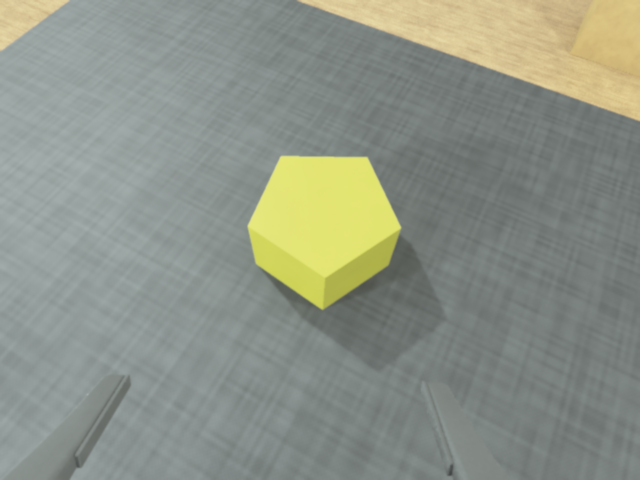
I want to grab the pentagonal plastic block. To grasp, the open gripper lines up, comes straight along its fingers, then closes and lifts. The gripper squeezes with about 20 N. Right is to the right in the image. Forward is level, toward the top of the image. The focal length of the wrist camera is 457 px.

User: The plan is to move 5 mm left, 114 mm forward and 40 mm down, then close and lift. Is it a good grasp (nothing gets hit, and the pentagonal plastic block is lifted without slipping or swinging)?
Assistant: No.

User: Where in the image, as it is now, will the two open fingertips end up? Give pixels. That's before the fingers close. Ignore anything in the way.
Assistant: [195, 162] and [368, 167]

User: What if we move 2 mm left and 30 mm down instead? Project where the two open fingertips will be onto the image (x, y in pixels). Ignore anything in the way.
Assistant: [152, 399] and [395, 405]

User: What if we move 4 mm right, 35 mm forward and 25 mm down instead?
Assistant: [183, 299] and [408, 305]

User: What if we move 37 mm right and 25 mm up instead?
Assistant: [246, 356] and [590, 364]

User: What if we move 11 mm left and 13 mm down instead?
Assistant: [109, 389] and [377, 395]
